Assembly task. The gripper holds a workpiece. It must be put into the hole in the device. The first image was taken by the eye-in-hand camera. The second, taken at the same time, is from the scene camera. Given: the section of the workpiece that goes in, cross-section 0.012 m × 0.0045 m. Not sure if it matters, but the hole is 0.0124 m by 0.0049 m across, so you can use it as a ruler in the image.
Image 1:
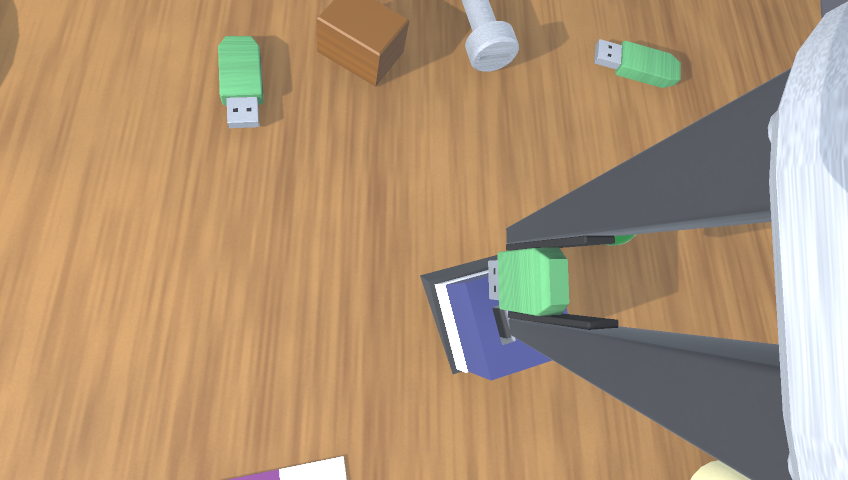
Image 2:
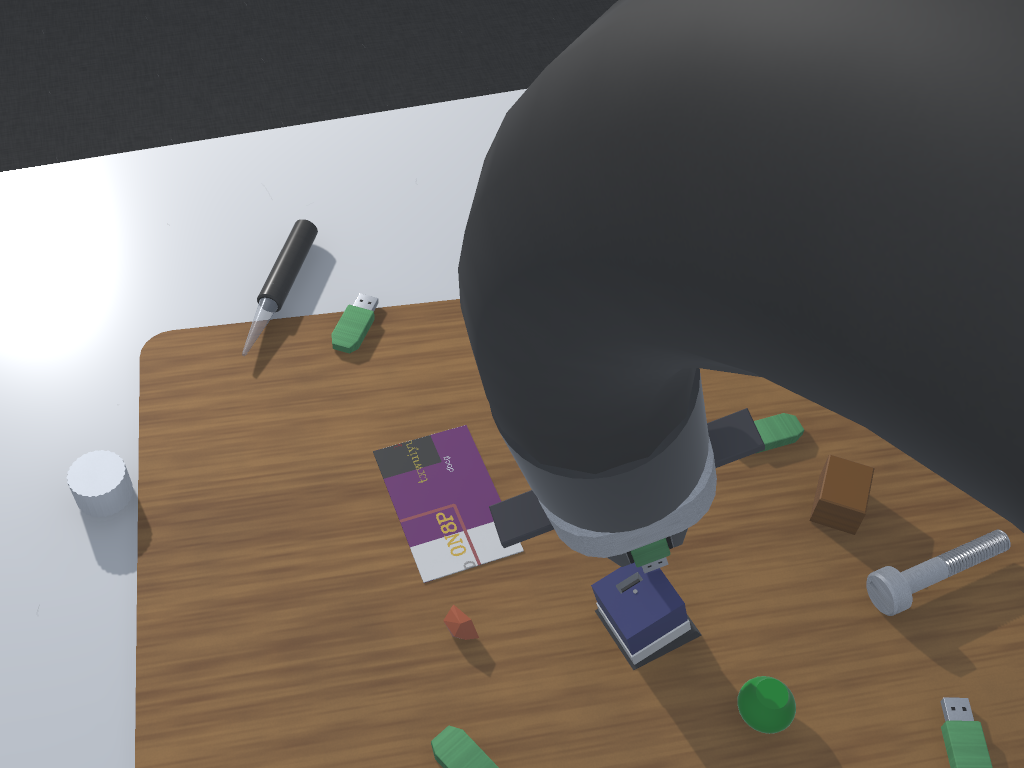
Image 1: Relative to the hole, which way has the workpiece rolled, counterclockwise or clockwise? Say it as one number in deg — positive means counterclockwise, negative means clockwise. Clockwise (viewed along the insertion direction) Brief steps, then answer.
Across its tip, its midline runs from [494, 260] to [495, 298]
Matched to the hole, that would run from [490, 261] to [499, 298]
So it's rolled about 13° clockwise
Final answer: -13
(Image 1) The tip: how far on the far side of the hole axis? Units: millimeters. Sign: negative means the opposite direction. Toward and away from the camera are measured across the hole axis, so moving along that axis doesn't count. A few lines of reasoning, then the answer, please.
Image 1: tip at [495, 279], hole at [503, 324]
Image 2: tip at [654, 565], hole at [629, 582]
Let g be the gap along the axis, d the offset away from image 1's camera, and s the offset downward in image 1
s ≈ -13.9 mm
In image 1 it looks -4.0 mm out along the axis: 0.38 g + 0.92 d + 0.1 s = -4.0
In image 2 it looks 4.7 mm out along the axis: 0.38 g - 0.92 d - 0.03 s = 4.7
Solving: g = 2.2 mm, d = -3.7 mm
Final answer: -3.7
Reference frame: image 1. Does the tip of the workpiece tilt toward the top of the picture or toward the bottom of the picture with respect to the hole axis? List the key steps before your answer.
Tip at [495, 279]
30 mm back along its center line: [535, 281]
If it were straight, that would be at [537, 275]
The difference has a component of 5.3 px toward the bottom of the picture
At about 3.85 px/mm, that's 5.3 / 3.85 = 1.4 mm
Its back end leans asin(1.4 / 30) = 3° that way, so its tip points toward the top of the picture
Final answer: up
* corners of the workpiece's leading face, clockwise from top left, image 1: [487, 260], [501, 260], [502, 298], [488, 299]
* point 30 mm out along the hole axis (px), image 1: [547, 329]
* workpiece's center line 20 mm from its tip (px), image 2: [648, 547]
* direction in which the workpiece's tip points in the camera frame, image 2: [0.24, 0.52, 0.82]
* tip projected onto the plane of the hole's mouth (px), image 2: [655, 566]
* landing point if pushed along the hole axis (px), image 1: [492, 279]
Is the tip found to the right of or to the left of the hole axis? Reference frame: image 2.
right
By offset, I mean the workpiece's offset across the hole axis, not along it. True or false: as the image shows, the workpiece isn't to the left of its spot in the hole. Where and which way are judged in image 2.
True
